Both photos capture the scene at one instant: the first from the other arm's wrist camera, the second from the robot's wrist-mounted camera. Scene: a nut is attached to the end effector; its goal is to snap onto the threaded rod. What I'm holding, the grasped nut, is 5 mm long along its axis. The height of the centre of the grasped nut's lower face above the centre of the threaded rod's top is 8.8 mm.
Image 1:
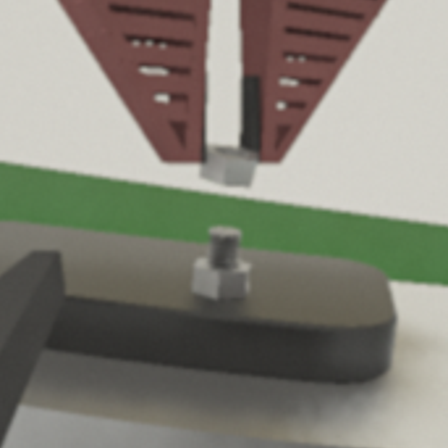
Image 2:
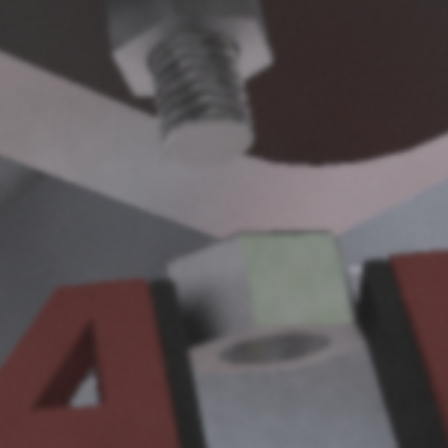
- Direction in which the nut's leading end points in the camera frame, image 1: [-0.21, 0.96, 0.20]
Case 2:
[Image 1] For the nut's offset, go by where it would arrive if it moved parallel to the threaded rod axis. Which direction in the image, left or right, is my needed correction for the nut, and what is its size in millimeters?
Right, 0.7 mm
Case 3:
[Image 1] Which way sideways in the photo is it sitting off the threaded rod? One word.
left
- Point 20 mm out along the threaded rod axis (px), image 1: (235, 118)
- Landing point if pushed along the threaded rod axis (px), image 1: (222, 226)
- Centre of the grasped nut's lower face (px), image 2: (257, 256)
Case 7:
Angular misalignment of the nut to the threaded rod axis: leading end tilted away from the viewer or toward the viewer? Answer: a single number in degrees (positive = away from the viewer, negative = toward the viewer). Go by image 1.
6
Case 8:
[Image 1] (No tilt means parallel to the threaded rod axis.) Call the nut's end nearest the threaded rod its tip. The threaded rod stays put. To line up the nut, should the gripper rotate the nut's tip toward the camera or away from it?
Rotate the tip 6° toward the camera.
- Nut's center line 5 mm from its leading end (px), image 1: (231, 152)
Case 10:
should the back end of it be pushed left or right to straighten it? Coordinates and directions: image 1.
left
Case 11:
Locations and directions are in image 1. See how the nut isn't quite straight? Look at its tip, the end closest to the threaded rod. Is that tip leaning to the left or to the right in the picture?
Left
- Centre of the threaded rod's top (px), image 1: (225, 230)
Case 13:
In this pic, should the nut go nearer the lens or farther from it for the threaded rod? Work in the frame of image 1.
Nearer
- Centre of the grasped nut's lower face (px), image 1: (226, 179)
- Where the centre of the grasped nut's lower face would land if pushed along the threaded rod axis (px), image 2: (230, 121)
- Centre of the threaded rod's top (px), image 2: (208, 144)
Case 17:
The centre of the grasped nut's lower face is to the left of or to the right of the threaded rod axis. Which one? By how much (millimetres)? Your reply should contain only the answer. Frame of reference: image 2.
Right, 1.6 mm
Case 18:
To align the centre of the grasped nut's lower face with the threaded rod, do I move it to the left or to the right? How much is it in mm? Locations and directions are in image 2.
Left, 1.6 mm
